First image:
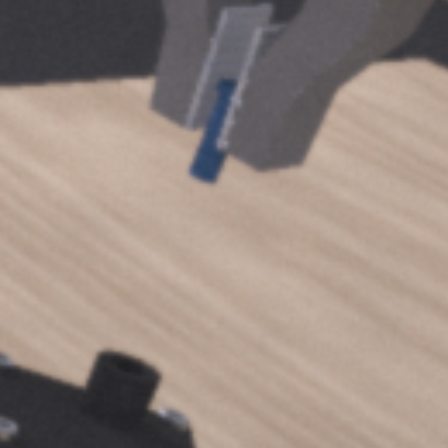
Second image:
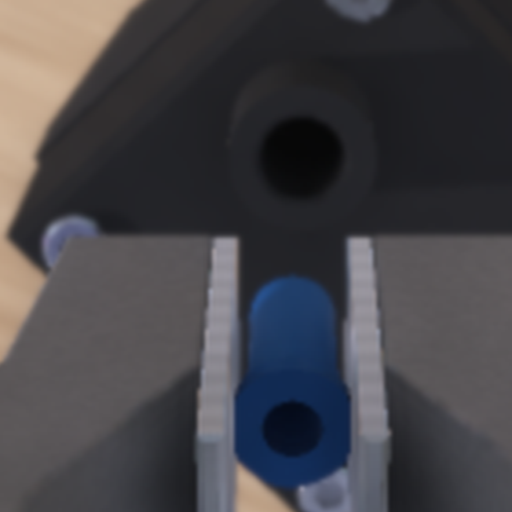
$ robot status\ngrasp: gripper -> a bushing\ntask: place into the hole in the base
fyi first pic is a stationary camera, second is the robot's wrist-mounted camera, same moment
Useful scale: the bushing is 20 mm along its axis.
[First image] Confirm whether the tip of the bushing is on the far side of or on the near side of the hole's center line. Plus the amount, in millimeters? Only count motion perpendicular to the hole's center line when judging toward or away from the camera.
0.7 mm to the far side
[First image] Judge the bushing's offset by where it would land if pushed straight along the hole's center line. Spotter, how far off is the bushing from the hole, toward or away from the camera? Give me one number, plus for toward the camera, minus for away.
-0.7 mm
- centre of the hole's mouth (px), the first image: [129, 365]
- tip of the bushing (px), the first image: [202, 177]
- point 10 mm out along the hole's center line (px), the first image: [147, 322]
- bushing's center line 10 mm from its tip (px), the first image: [220, 132]
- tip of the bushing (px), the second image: [292, 315]
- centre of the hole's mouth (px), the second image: [302, 159]
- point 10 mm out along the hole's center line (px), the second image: [302, 190]
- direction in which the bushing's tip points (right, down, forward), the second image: [0.00, -0.36, 0.93]
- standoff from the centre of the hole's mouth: 42.2 mm
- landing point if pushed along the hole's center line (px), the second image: [293, 156]
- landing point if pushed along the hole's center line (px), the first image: [127, 363]
